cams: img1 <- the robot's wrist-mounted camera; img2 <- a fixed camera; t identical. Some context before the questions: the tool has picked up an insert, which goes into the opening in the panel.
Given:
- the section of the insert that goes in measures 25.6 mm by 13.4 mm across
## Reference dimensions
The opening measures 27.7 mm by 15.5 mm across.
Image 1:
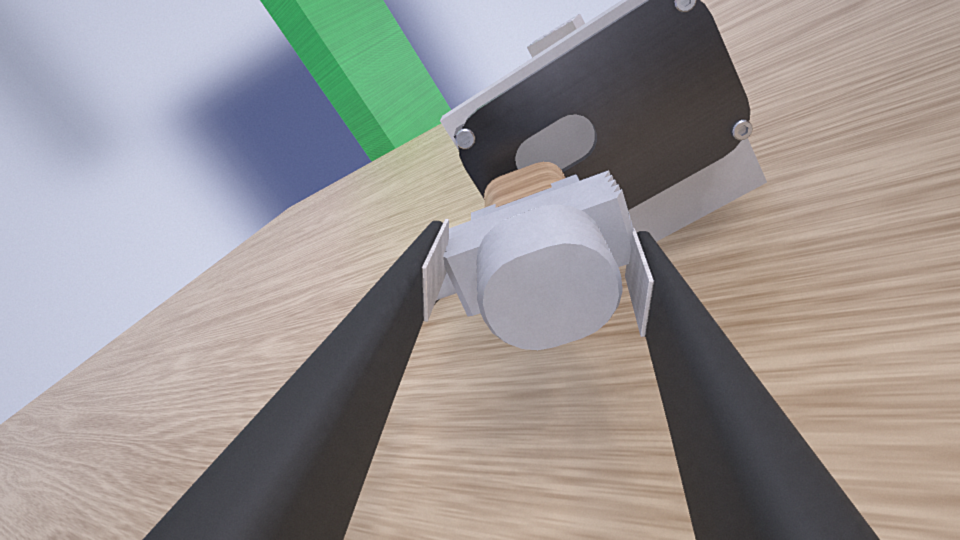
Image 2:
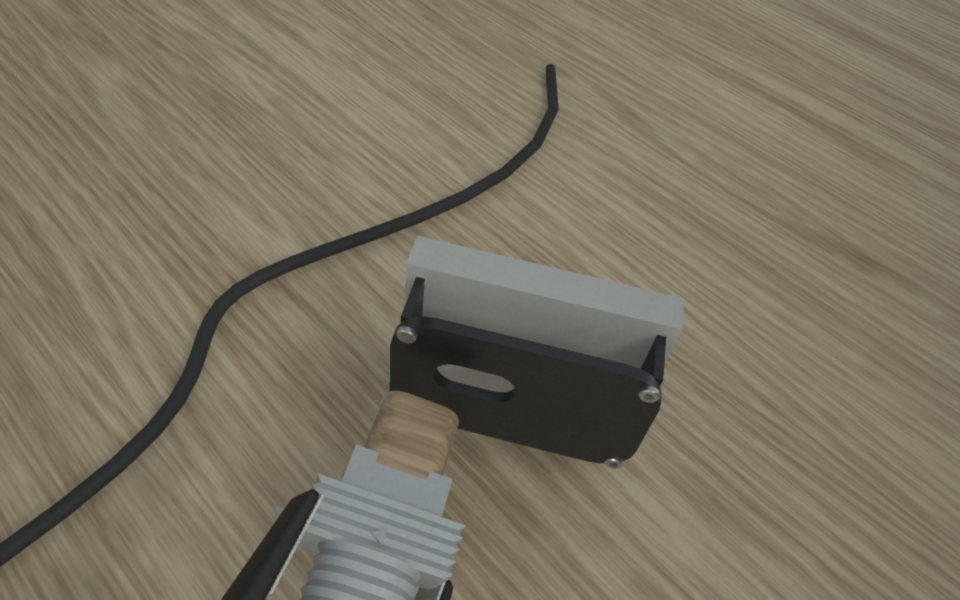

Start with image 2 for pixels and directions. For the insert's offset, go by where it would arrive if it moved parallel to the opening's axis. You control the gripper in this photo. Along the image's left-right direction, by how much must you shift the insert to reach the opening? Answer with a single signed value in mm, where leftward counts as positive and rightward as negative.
-13.9 mm

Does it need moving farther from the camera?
No.

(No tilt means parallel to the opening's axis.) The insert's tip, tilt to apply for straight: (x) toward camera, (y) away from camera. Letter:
y

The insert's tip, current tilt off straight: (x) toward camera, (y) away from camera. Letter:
x

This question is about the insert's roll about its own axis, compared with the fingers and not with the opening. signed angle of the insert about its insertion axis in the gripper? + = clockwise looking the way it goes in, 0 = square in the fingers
-21°

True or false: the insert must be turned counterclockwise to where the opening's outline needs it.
True
